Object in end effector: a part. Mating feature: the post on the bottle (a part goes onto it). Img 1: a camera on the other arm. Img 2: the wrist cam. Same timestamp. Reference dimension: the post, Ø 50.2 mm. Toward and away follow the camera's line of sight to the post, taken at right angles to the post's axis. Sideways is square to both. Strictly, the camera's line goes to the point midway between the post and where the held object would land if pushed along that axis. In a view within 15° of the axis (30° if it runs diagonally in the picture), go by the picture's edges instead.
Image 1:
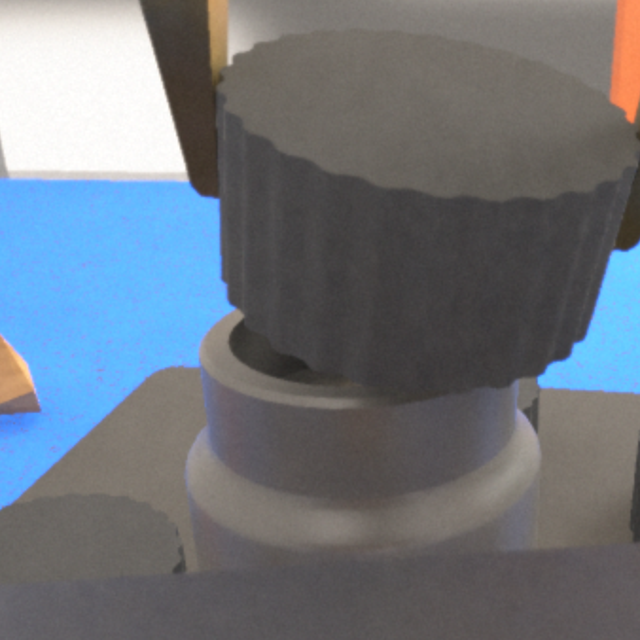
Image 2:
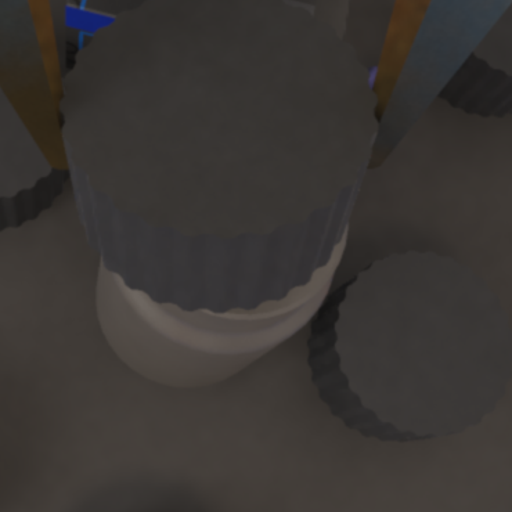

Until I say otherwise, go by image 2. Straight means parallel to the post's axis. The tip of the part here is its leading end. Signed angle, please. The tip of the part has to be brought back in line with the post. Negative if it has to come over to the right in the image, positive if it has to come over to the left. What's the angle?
13°

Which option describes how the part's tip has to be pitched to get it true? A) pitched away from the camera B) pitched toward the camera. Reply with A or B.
A

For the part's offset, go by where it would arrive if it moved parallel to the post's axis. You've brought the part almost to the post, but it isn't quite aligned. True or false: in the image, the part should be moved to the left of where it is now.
False

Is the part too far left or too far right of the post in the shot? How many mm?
Left, 7.3 mm

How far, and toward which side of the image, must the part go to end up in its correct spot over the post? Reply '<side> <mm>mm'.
right 7.3mm
